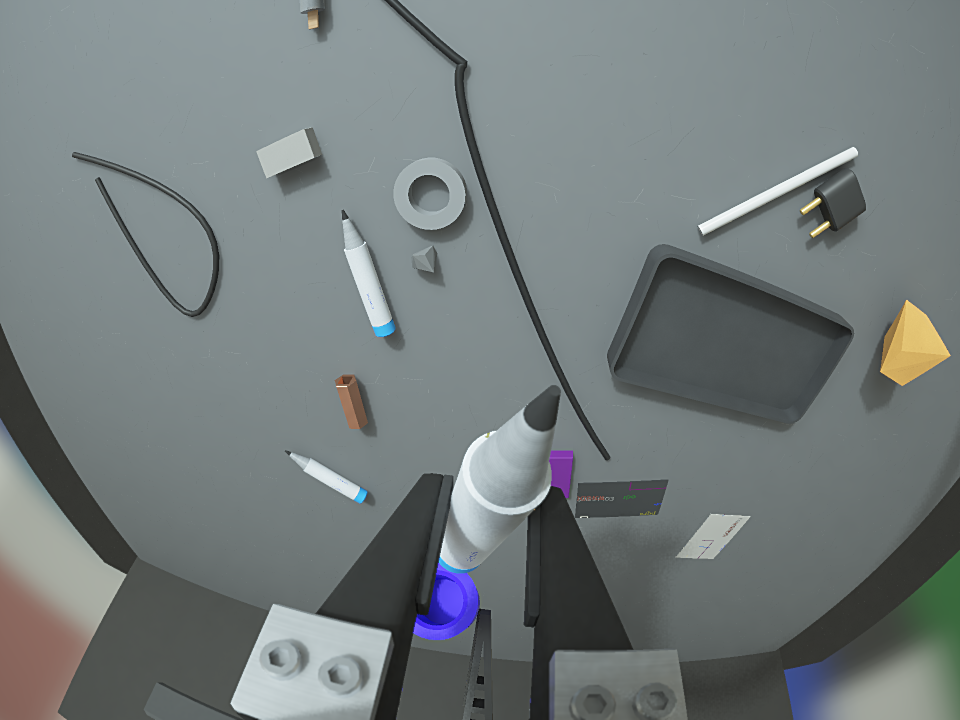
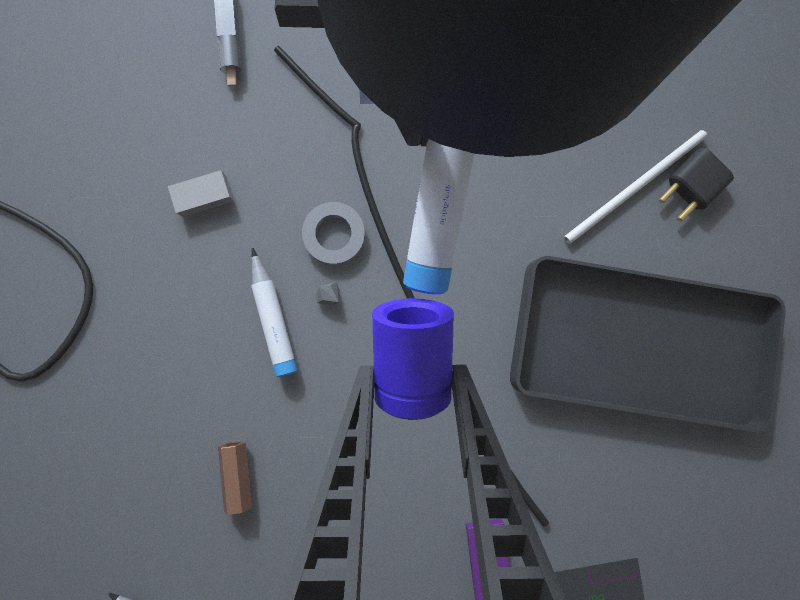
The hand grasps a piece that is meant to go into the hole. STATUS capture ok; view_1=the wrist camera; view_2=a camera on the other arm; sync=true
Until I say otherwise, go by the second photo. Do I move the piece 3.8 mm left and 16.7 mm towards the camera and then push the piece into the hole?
Not yet. Tilt the piece's back end 10° left and 6° towards the camera, pivoting on its leading end. Then make that move, and slide it straight in.
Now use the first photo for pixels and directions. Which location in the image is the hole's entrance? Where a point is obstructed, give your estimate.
x=436, y=599
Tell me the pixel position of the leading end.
x=459, y=549
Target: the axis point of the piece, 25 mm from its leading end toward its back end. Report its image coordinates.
x=471, y=530
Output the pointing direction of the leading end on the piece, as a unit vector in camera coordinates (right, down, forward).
[-0.16, 0.58, 0.80]
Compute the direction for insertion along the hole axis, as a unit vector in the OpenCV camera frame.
[0.02, 0.54, 0.84]
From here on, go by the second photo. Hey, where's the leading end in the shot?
x=425, y=288
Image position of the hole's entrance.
x=412, y=312
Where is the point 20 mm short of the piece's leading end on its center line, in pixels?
x=435, y=229
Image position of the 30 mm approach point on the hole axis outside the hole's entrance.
x=413, y=215
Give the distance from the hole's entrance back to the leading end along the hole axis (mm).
2.0
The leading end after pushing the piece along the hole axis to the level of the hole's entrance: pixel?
x=424, y=294
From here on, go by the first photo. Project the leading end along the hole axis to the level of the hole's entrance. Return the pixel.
x=459, y=550
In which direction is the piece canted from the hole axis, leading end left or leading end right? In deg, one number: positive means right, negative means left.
-10
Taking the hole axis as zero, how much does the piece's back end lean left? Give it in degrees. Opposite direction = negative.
-10
